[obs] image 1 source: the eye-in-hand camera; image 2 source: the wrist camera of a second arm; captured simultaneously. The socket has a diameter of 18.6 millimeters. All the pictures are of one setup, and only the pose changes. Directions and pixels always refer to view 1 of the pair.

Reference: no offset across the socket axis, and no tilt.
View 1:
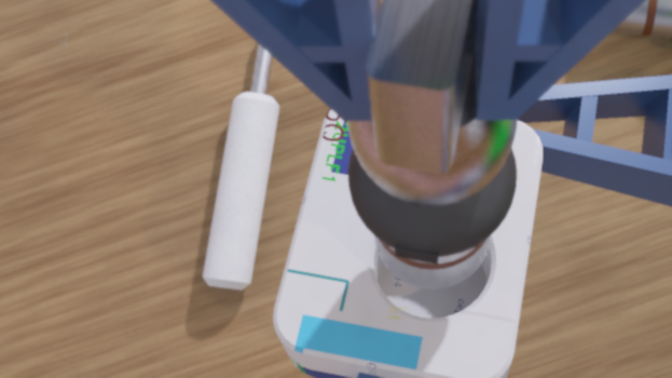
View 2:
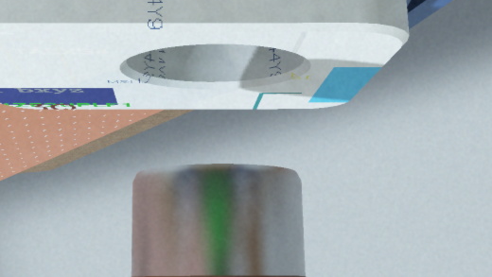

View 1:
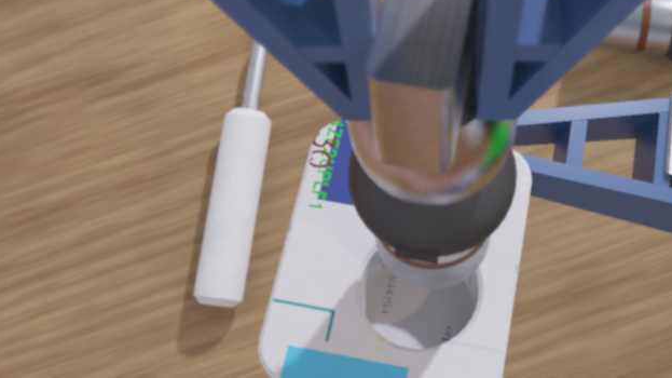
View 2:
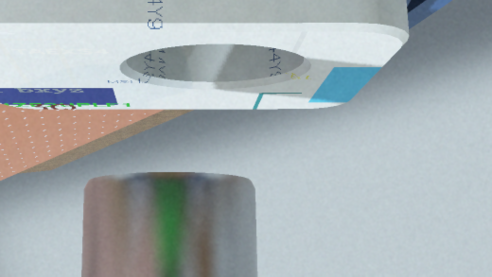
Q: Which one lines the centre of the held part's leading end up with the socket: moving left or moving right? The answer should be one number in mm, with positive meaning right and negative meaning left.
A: -2.2
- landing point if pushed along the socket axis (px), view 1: (432, 260)

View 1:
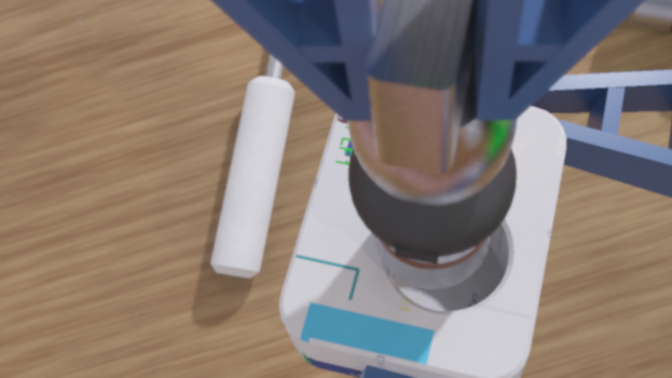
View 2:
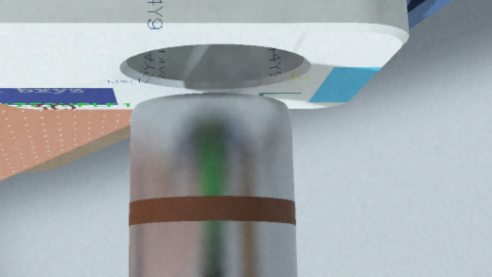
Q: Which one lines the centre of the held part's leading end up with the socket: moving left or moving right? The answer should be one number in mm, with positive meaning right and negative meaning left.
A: 2.3
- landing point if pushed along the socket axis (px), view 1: (432, 242)

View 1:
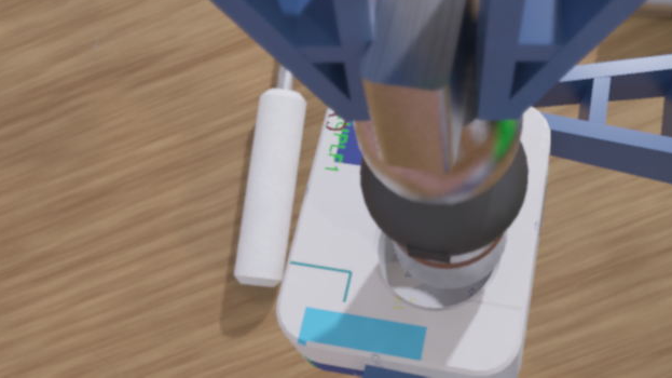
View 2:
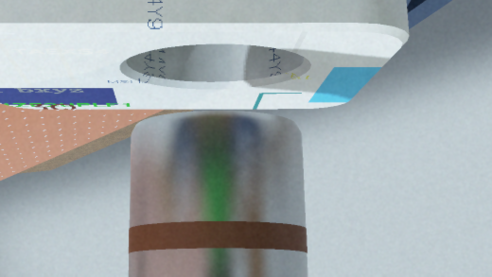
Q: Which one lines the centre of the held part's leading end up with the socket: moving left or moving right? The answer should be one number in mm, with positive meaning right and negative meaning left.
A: -2.2
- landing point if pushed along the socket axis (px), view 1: (452, 248)

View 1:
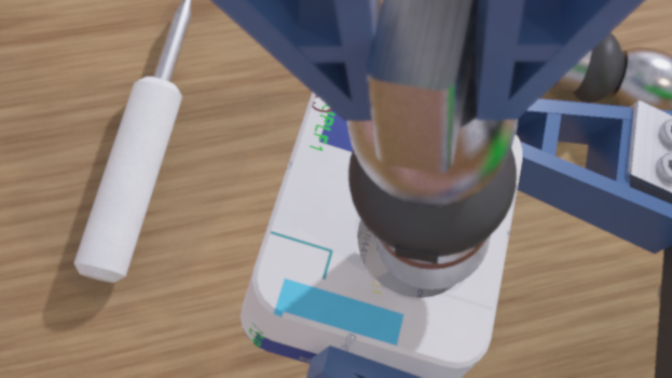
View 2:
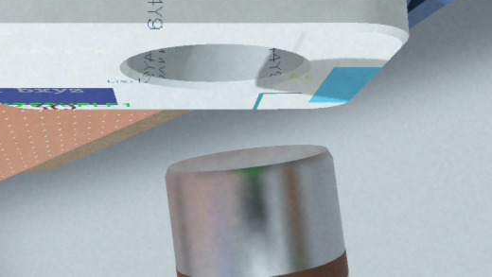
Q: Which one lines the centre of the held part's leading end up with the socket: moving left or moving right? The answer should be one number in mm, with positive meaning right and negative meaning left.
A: -0.1
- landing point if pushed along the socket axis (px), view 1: (416, 258)

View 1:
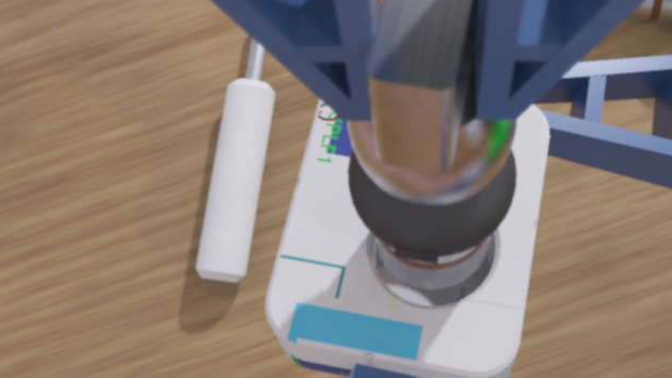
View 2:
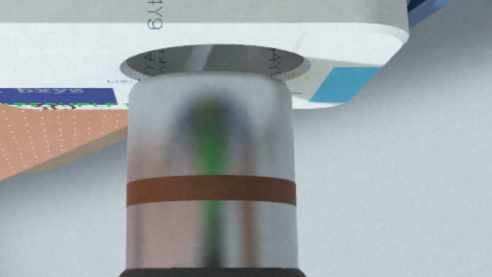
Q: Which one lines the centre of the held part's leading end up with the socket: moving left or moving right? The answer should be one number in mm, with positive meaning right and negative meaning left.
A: 0.2
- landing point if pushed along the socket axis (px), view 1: (432, 239)
